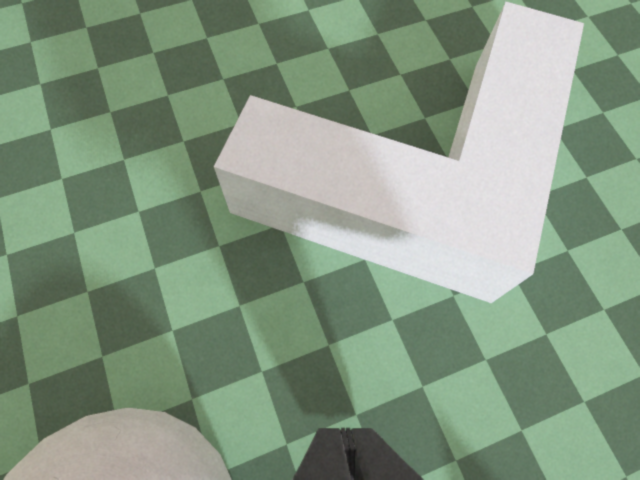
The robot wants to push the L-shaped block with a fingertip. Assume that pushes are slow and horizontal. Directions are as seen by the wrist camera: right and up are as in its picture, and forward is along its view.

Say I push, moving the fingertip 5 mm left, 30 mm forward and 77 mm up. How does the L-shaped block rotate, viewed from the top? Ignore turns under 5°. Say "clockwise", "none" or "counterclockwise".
clockwise

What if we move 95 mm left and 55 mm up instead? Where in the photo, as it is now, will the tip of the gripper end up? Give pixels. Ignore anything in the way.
(29, 257)

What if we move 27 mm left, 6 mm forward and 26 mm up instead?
(256, 350)

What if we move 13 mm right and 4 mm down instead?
(387, 454)
